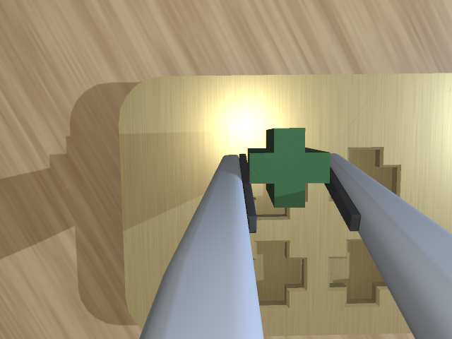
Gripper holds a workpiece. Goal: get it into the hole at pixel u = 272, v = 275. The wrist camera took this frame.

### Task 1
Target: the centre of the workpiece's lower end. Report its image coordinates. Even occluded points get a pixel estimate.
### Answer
[277, 159]

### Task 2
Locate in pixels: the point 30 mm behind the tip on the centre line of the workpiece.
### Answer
[287, 166]

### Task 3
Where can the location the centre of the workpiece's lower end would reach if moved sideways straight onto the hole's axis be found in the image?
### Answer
[272, 275]

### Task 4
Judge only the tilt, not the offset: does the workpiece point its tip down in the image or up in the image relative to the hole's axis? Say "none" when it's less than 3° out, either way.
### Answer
none

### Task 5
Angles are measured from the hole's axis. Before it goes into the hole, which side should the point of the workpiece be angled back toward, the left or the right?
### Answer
It should be angled back toward the left.

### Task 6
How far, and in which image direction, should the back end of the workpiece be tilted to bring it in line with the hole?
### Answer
3.3° to the right

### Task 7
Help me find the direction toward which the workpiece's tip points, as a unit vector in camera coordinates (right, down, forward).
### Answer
[0.04, -0.09, 1.00]

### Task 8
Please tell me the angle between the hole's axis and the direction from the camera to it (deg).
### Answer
21.8°

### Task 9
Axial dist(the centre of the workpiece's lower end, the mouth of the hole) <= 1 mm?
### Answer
yes

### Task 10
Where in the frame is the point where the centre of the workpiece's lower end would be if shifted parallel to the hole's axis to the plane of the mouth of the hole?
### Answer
[277, 159]

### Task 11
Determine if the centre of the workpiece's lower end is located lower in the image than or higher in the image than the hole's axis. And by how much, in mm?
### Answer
higher, 40 mm

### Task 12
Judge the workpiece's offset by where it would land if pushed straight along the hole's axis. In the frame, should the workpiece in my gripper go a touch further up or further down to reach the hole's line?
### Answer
down

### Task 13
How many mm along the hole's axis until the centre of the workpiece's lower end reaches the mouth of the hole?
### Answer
1 mm
